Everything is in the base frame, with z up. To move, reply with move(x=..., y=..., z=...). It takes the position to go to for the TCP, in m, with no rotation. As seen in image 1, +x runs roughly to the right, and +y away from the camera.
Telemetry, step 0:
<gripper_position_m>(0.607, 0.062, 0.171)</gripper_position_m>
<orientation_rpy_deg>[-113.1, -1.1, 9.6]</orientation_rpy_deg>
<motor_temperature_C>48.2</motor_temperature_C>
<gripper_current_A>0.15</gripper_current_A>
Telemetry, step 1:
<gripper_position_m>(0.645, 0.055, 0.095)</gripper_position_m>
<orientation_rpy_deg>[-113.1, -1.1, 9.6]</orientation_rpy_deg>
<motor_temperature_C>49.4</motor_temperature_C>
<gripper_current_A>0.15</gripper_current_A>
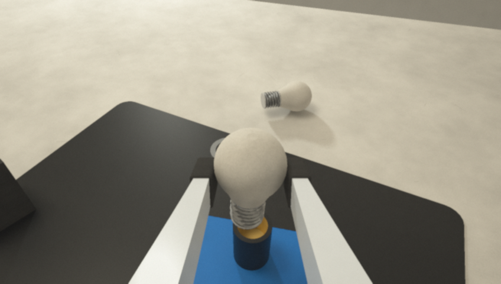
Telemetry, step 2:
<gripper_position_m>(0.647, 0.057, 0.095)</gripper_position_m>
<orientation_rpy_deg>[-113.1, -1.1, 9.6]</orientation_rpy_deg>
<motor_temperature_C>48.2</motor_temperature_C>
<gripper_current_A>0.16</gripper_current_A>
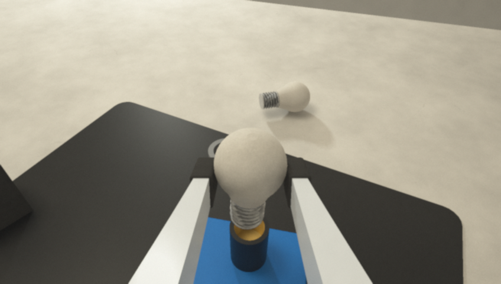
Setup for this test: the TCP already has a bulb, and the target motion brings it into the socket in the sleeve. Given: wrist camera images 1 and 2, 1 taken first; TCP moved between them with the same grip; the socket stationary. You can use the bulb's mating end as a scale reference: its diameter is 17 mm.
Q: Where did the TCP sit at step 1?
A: (0.645, 0.055, 0.095)

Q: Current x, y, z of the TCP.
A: (0.647, 0.057, 0.095)
